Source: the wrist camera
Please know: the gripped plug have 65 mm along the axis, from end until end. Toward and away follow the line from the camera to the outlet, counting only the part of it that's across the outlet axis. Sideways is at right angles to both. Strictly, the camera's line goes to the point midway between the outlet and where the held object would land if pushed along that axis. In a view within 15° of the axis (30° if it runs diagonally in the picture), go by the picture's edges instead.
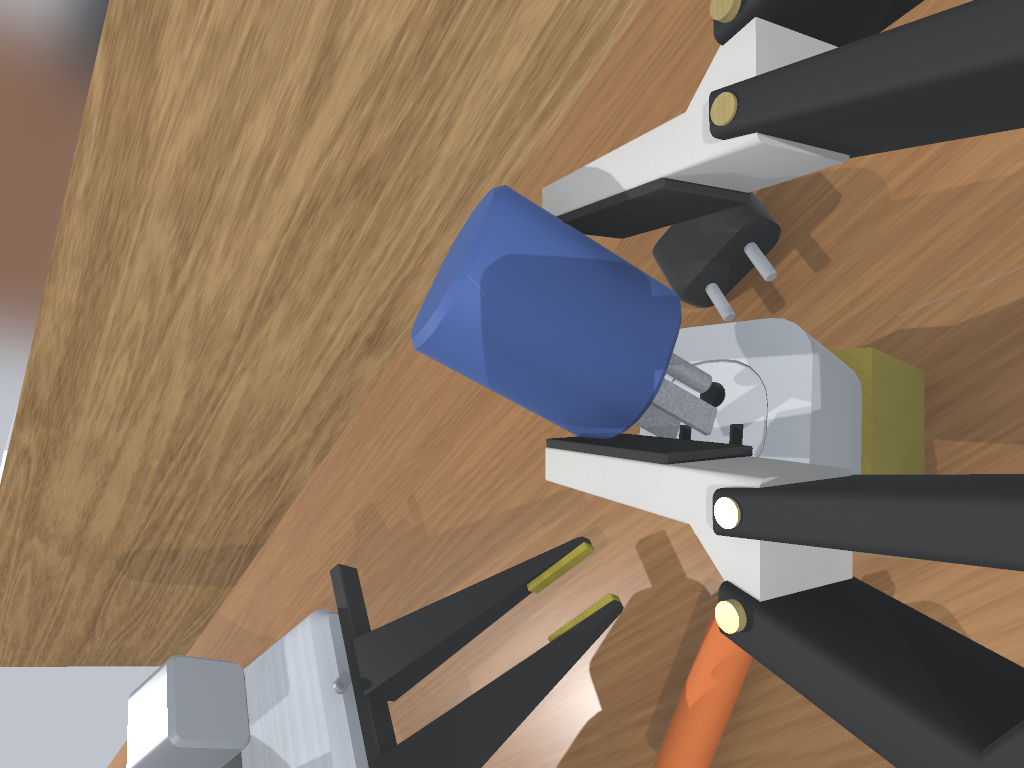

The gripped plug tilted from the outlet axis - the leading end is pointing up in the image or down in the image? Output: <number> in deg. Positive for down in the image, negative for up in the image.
5
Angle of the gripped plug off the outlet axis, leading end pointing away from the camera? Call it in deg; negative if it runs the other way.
-30
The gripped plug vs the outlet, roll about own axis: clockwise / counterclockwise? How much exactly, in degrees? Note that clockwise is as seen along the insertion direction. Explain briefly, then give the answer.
Across its leading end, its midline runs from (690, 439) to (709, 376)
Matched to the outlet, that would run from (690, 439) to (709, 376)
So it's rolled about 0°
Answer: 0 degrees
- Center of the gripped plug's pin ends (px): (700, 407)
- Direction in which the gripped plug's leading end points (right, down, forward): [0.85, 0.46, 0.27]
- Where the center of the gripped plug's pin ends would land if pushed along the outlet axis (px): (712, 413)
